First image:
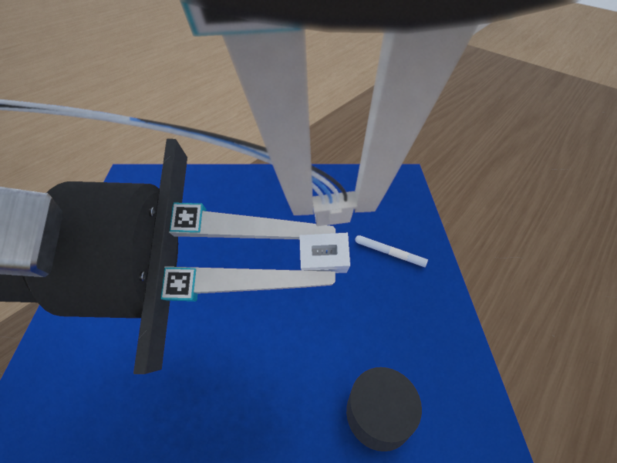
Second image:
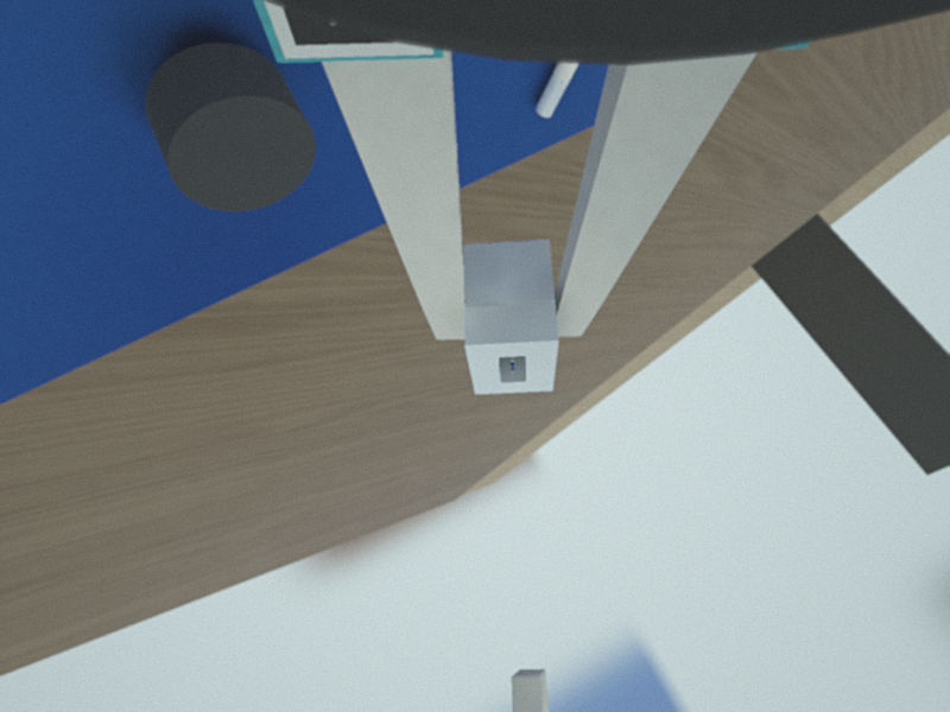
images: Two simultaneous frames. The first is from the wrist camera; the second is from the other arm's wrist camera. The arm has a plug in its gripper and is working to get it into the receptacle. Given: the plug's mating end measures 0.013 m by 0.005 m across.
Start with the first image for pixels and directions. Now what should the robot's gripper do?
Twist the plug 5 deg clockwise, as seen from its rear end. Move the plug 2.2 mm left. Then push it straight in.
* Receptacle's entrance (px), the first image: x=324, y=250
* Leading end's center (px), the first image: x=332, y=218
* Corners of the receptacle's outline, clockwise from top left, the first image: x=311, y=245, x=337, y=244, x=337, y=254, x=311, y=256
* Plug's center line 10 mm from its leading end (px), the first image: x=333, y=209
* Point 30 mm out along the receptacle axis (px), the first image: x=325, y=235
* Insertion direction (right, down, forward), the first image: [0.03, 0.26, 0.96]
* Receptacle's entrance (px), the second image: x=512, y=370
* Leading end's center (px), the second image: x=529, y=672
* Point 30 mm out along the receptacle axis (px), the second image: x=520, y=516
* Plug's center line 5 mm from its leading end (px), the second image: x=531, y=705
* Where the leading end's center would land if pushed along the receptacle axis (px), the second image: x=513, y=374
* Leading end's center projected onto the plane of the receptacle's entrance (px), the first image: x=328, y=249
